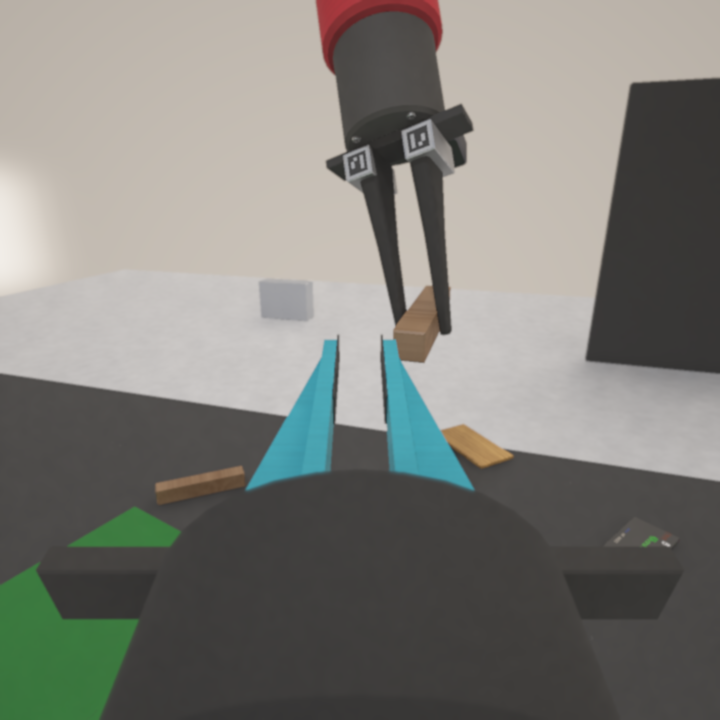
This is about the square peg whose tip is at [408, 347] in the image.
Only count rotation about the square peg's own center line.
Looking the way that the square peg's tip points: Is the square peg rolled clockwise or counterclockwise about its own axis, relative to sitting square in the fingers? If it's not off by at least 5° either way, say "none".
counterclockwise
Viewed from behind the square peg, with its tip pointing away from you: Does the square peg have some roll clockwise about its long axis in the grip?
no
